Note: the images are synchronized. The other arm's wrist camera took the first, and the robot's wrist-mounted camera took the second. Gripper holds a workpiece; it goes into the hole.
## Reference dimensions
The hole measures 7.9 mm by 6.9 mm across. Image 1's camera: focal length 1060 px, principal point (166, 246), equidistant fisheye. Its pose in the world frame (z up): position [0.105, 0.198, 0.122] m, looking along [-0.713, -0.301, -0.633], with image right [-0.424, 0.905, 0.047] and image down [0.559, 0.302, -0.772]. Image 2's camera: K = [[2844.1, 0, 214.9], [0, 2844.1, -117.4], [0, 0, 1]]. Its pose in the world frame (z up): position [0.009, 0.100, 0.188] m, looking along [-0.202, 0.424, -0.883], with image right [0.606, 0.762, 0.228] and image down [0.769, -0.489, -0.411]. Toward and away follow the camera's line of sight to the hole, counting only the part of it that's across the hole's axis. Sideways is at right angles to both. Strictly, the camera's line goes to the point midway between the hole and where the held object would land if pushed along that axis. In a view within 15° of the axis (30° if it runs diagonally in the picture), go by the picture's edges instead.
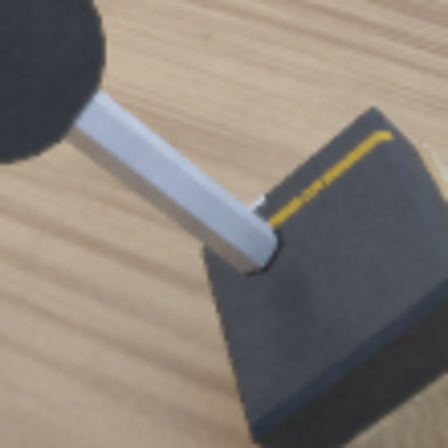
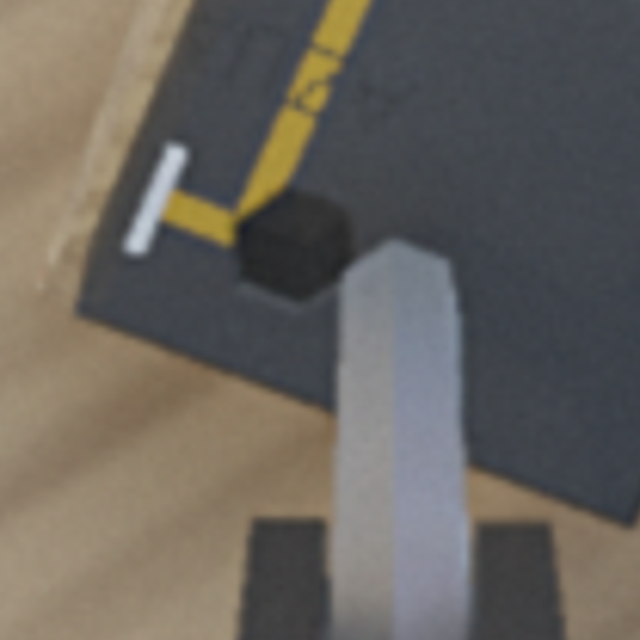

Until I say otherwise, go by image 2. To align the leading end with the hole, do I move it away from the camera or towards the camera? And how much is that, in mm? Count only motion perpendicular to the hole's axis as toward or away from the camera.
0.0 mm

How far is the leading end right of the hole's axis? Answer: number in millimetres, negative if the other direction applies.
6.4

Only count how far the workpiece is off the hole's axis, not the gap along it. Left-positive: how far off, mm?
-6.4 mm
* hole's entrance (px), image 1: (260, 250)
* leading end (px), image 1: (259, 251)
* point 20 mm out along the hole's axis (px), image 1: (162, 174)
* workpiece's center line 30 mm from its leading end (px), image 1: (95, 125)
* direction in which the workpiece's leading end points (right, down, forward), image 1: [0.68, 0.49, 0.54]
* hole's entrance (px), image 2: (293, 249)
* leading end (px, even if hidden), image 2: (400, 292)
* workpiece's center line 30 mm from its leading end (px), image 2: (401, 575)
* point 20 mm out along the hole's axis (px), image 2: (280, 415)
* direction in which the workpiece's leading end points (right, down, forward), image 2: [0.06, -0.32, 0.95]
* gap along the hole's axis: 4.9 mm
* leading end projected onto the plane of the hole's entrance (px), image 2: (400, 254)
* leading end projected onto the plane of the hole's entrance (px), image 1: (282, 269)
